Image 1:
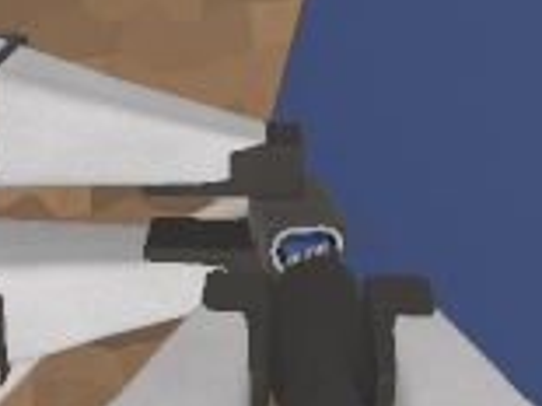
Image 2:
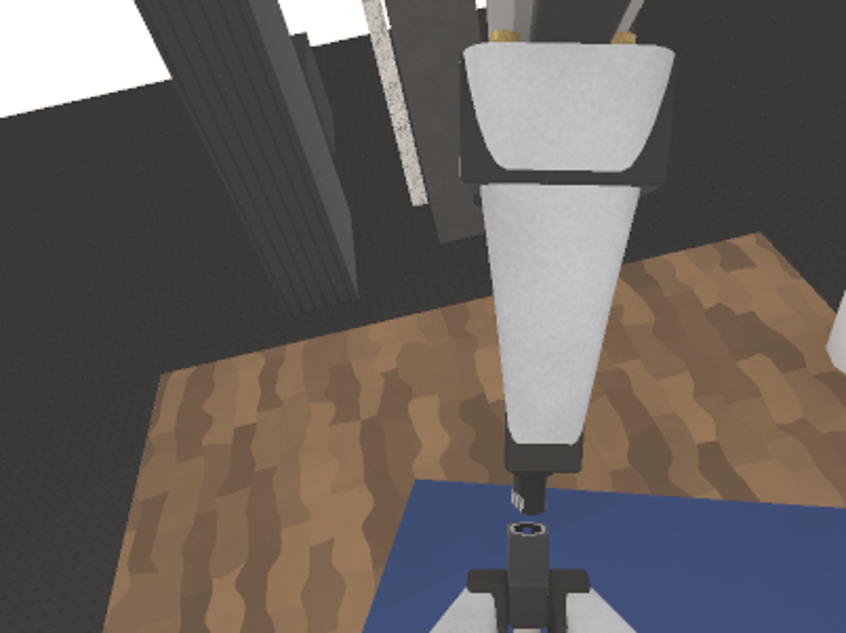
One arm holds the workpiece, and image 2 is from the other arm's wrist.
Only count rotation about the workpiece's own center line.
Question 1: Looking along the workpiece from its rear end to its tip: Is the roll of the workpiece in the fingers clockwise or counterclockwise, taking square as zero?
counterclockwise
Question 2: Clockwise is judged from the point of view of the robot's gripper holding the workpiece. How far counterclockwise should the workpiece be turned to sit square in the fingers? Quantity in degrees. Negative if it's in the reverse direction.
-22
